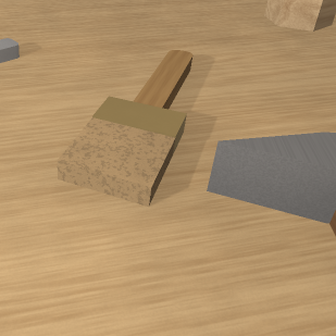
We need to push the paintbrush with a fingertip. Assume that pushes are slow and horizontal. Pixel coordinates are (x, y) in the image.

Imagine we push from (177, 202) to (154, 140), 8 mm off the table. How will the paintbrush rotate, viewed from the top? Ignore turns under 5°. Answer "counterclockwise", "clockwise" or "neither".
clockwise
